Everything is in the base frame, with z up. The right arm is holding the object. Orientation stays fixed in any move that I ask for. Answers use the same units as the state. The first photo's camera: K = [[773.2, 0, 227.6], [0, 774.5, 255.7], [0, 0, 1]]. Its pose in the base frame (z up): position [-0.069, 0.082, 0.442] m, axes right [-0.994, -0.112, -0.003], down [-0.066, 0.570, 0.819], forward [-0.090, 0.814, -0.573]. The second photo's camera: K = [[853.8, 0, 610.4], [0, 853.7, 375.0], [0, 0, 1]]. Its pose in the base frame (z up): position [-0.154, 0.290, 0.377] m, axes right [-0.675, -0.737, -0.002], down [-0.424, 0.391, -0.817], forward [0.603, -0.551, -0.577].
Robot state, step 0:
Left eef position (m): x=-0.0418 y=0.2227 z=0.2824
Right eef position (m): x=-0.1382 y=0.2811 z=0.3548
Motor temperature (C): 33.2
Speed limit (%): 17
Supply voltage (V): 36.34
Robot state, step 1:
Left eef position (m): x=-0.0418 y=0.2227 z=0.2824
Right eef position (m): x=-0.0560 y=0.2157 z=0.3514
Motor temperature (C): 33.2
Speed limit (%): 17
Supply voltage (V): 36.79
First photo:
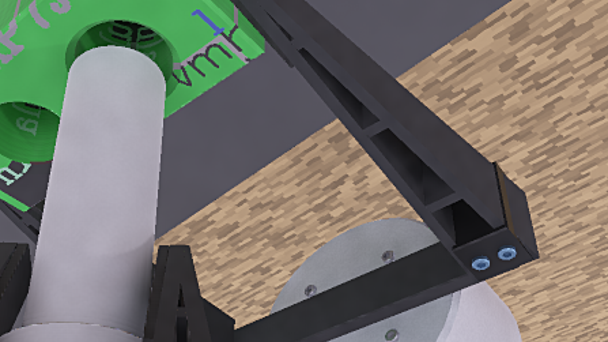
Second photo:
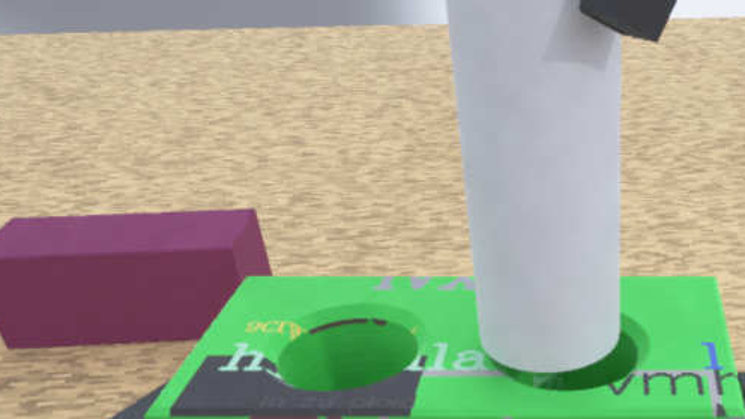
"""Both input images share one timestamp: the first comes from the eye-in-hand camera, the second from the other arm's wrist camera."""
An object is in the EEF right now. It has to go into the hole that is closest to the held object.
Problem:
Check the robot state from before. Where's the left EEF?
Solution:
x=-0.0418 y=0.2227 z=0.2824
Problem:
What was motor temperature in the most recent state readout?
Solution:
33.2 C
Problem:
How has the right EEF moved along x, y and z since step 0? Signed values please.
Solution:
x=0.0822 y=-0.0654 z=-0.0034
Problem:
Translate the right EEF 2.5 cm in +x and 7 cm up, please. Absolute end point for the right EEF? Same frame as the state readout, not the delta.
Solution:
x=-0.0310 y=0.2157 z=0.4214
